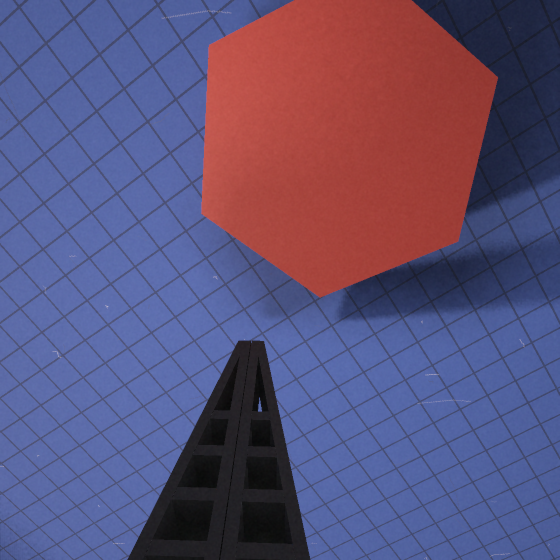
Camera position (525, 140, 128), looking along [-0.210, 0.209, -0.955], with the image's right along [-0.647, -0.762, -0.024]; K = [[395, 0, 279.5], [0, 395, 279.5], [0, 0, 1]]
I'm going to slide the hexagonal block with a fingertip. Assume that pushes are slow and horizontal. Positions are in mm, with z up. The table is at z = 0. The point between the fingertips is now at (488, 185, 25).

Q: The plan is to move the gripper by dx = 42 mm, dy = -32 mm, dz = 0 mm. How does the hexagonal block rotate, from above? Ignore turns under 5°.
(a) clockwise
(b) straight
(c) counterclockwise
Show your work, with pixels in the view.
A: The push goes from (252, 360) to (236, 175).
In the view, it goes mostly up.
The center of mass is at (334, 150).
The push's line passes left of the center of mass.
Pushing up, left of the center of mass, turns it clockwise.
Answer: a

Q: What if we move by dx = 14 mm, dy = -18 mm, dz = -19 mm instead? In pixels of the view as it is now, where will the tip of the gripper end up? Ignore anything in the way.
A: (269, 269)

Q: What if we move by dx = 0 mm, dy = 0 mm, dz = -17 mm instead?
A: (256, 335)

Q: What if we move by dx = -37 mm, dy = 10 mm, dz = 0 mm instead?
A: (305, 459)
